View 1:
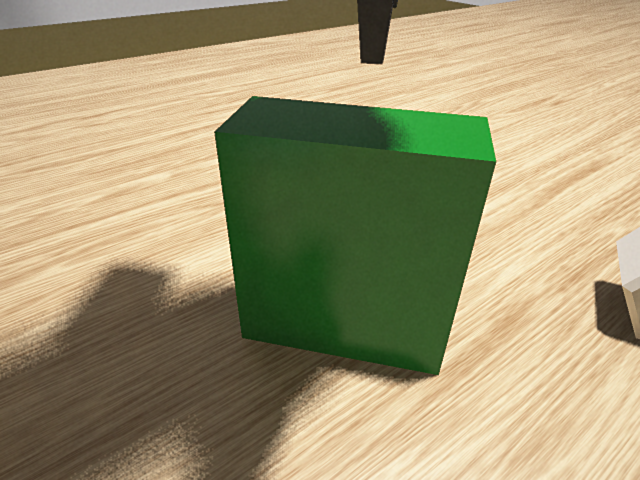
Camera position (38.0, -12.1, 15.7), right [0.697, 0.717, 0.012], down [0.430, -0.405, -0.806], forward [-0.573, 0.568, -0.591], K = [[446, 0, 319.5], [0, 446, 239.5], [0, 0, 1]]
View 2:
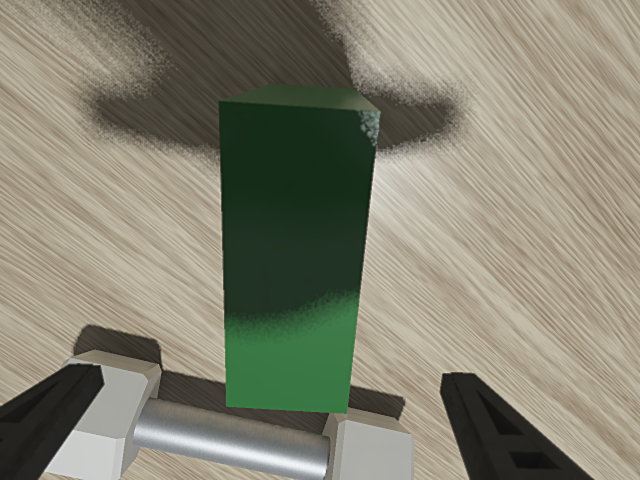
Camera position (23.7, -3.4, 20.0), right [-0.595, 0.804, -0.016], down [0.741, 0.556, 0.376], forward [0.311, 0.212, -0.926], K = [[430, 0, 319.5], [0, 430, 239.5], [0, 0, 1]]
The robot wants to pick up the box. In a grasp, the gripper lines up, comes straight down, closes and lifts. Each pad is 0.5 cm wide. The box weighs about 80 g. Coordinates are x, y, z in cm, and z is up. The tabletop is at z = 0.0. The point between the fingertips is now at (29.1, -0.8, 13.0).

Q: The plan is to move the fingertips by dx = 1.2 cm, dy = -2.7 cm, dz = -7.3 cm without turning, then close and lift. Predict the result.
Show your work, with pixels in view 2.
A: Open fingertips: (117, 221) and (310, 224)
Their height above the table: 5.7 cm
Way in: a finger hits the box at (305, 272).
Answer: A finger hits the box on the way in.

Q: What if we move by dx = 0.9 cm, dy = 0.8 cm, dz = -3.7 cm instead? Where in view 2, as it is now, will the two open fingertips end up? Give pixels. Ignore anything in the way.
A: (176, 322) and (410, 327)

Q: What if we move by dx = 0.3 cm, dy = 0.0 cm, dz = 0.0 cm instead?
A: (96, 384) and (429, 392)

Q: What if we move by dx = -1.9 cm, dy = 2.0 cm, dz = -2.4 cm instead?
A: (254, 300) and (525, 306)
